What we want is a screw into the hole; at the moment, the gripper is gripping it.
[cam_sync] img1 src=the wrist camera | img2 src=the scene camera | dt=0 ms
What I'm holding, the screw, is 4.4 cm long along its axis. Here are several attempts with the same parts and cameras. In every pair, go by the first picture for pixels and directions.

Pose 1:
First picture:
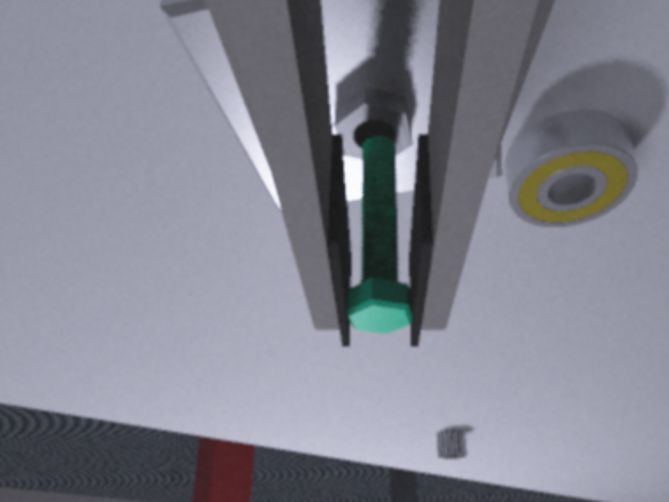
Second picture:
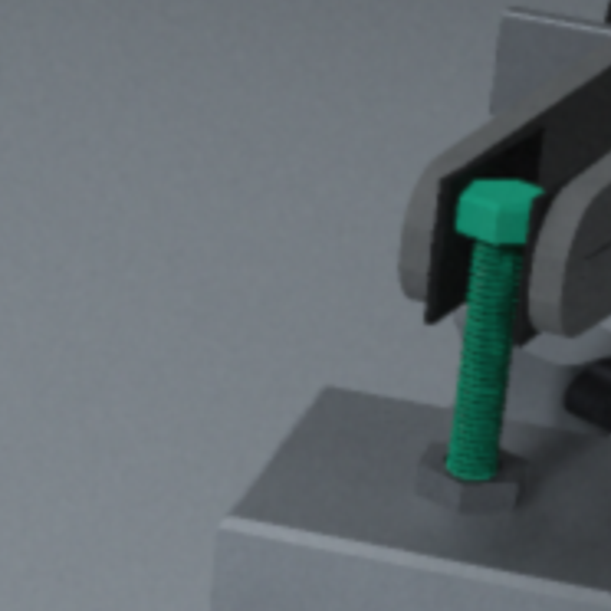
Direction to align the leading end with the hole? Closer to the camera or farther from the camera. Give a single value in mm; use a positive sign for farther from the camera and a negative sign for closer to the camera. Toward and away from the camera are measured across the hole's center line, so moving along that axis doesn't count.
-3.4
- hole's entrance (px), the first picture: (374, 136)
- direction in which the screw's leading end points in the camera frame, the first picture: [-0.01, -0.91, 0.41]

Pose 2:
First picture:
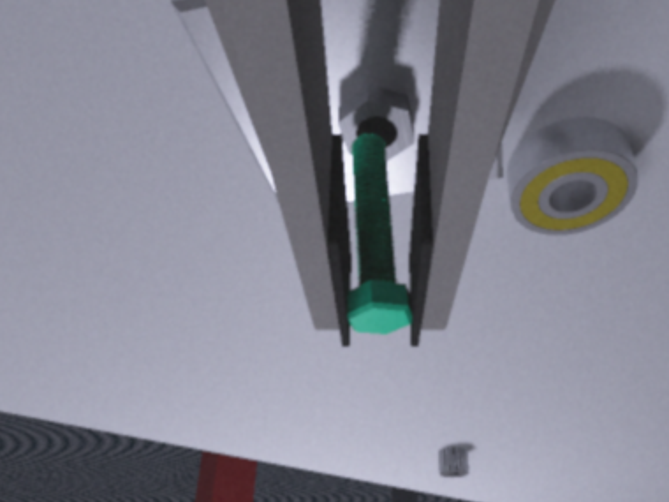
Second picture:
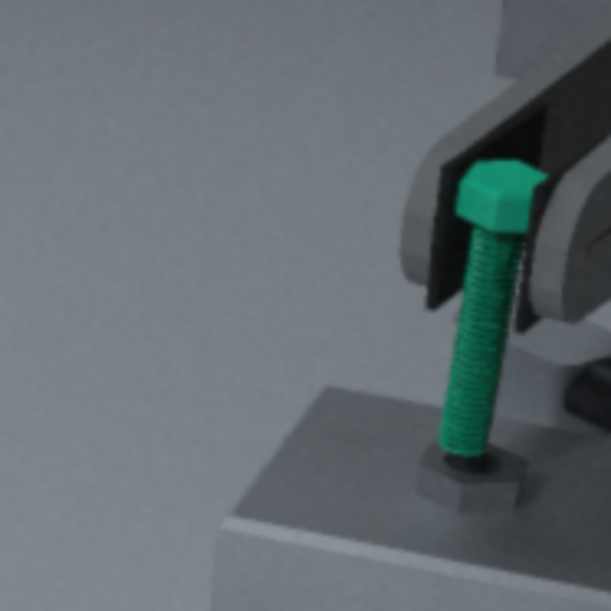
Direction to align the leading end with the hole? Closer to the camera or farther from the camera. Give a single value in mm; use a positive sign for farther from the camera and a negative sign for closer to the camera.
-0.9
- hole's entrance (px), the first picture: (376, 133)
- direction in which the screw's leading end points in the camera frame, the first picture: [-0.06, -0.92, 0.38]

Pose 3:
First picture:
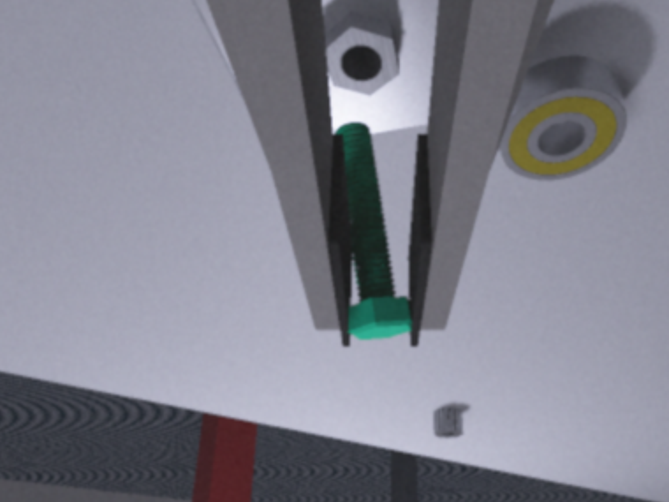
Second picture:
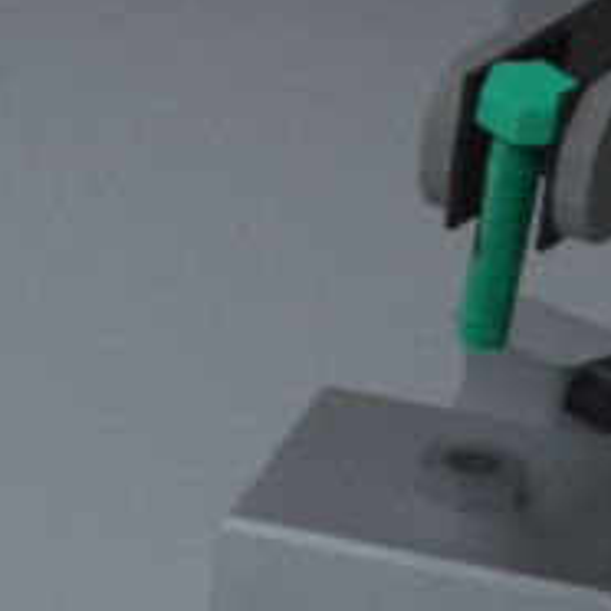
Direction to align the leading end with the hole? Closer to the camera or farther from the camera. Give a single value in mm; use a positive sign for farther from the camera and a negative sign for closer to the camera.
-0.1
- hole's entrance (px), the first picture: (361, 63)
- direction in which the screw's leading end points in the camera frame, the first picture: [-0.15, -0.98, 0.17]
